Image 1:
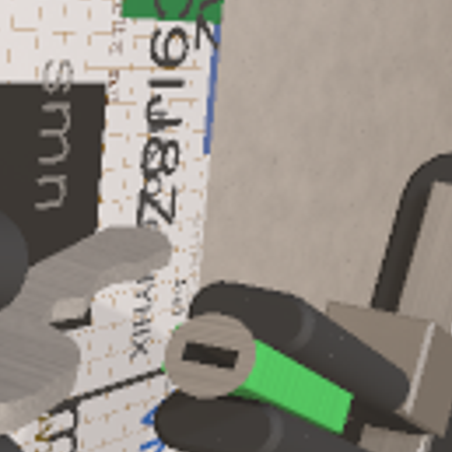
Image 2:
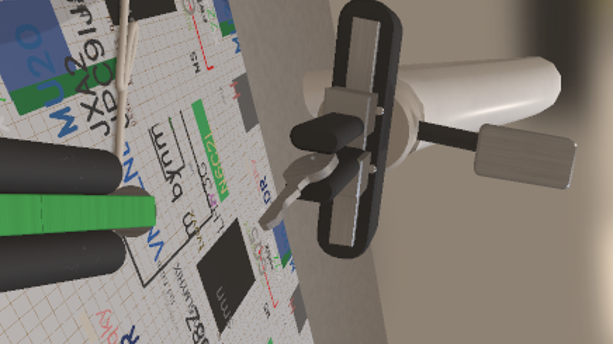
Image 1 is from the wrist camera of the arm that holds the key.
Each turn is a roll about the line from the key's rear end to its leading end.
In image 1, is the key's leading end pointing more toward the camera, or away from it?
away

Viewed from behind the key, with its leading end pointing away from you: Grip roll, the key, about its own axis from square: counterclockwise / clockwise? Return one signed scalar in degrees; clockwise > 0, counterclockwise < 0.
22
